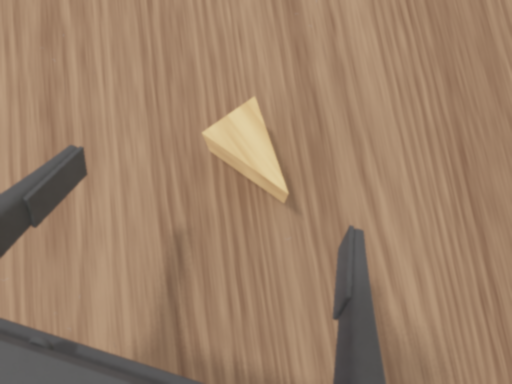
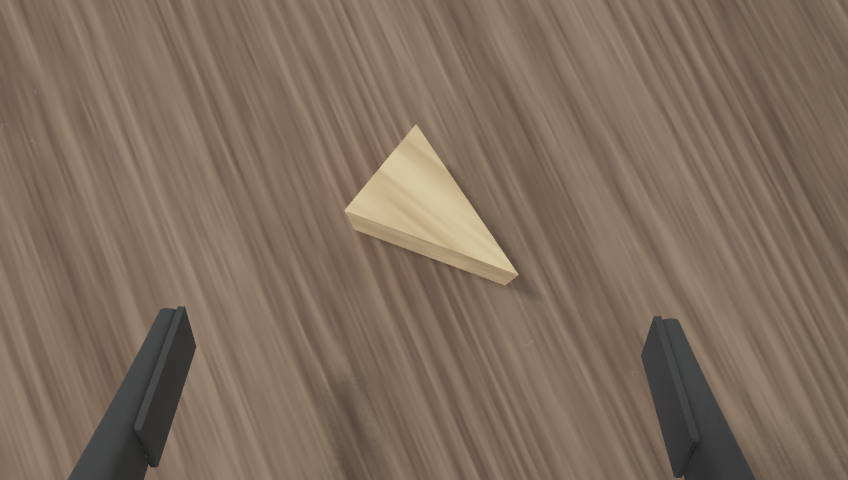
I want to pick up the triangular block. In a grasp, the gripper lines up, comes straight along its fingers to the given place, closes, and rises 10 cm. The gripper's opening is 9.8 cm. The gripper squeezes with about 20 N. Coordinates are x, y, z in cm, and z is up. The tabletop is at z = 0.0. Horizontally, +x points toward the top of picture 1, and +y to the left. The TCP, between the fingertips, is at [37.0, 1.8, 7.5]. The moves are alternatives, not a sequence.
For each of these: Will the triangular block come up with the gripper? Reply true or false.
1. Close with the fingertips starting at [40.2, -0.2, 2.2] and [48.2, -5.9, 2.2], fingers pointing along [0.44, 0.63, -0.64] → false
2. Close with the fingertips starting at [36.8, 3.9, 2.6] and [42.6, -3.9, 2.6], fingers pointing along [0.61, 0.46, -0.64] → true
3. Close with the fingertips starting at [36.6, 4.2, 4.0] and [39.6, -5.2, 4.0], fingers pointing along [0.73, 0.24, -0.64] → false
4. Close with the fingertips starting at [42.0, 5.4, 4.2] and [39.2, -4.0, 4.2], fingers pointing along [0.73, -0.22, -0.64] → false
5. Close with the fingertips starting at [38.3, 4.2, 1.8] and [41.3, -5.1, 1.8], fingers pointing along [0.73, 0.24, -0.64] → true
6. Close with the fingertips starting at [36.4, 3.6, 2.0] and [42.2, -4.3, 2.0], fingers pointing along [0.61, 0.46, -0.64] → true
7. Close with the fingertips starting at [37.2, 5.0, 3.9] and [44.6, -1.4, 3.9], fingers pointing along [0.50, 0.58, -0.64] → false
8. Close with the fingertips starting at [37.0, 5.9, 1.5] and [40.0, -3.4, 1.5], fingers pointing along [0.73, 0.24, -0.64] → true
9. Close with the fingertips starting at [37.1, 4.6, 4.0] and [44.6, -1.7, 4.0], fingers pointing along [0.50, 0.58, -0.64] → false
